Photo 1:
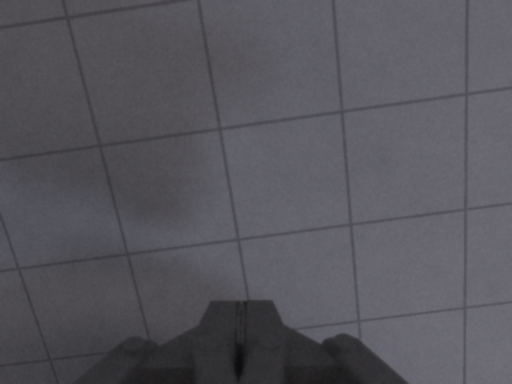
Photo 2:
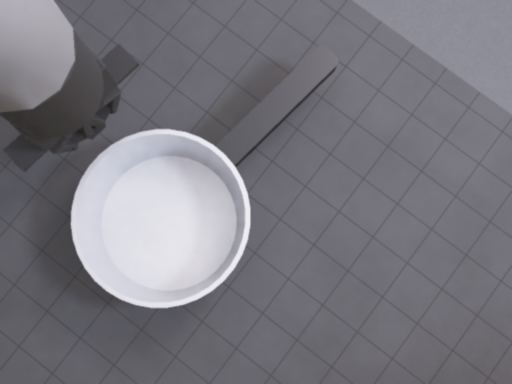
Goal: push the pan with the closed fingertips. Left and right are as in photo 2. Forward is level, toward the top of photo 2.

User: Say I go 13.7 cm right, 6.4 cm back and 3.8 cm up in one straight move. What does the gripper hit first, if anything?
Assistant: The pan
